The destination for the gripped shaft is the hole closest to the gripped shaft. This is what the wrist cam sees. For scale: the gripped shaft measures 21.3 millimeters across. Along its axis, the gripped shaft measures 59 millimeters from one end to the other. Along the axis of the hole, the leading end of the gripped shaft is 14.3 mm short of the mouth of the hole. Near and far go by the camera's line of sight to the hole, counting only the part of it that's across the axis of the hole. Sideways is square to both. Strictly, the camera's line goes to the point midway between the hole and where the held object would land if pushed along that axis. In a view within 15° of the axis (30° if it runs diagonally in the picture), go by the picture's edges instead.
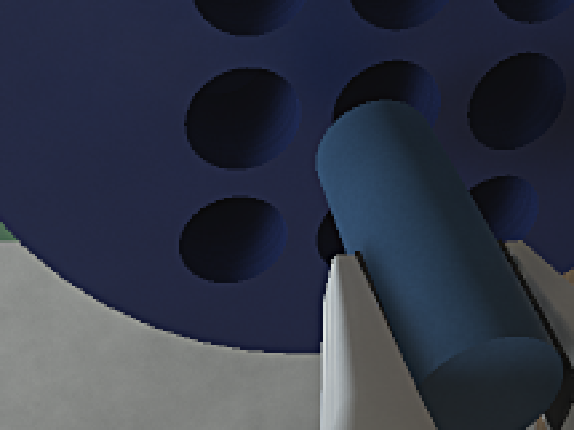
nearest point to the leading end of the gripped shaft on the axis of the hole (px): (411, 152)

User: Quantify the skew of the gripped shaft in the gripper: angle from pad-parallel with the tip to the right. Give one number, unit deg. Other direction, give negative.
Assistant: 2

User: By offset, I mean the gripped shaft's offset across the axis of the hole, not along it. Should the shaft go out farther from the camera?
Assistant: Yes

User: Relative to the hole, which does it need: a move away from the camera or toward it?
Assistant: away

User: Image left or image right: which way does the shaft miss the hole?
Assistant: Image left
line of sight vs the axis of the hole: 36°
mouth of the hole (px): (386, 112)
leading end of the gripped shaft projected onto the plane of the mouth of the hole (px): (353, 113)
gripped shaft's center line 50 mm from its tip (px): (465, 349)

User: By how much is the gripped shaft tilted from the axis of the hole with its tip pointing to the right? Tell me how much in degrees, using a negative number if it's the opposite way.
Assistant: 2

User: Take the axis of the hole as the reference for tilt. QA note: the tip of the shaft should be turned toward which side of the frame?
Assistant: Left
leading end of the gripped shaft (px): (375, 154)
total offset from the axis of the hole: 6.7 mm
